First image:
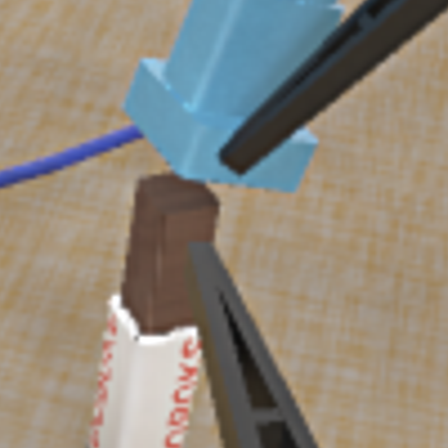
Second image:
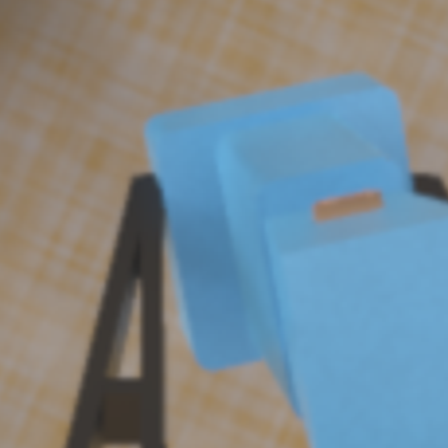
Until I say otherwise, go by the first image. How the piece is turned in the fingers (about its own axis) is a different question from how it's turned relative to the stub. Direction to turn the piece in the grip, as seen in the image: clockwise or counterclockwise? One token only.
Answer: clockwise

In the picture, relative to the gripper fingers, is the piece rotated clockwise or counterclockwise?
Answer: It's rotated counterclockwise.

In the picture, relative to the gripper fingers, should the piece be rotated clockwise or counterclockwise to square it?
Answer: It should be rotated clockwise.

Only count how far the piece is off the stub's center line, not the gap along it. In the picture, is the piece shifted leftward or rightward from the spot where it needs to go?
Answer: It's shifted rightward.

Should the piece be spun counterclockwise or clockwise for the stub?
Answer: Counterclockwise

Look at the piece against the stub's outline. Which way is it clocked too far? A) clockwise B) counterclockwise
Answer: A

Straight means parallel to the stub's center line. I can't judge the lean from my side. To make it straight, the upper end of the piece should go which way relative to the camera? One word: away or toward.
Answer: toward

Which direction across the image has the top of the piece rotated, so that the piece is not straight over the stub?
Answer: Right
